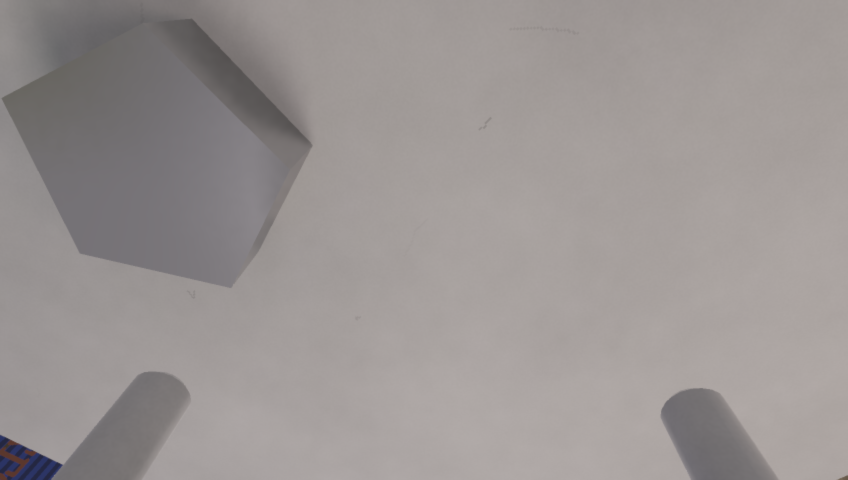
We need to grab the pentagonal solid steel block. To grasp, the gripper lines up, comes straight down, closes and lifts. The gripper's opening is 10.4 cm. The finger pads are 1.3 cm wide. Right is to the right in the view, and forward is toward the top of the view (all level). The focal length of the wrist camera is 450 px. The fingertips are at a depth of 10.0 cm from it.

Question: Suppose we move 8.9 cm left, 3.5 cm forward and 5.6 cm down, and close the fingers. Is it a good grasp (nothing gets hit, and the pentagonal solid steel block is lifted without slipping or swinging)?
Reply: Yes
